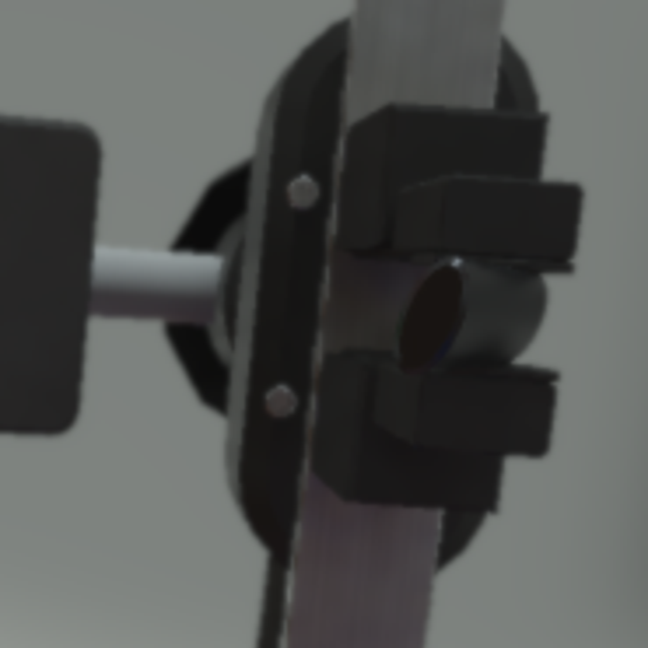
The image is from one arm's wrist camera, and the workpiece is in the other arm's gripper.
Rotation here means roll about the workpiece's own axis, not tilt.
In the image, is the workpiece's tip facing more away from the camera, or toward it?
Toward
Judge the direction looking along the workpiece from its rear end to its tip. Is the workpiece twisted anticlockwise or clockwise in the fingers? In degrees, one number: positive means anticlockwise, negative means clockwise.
16.6
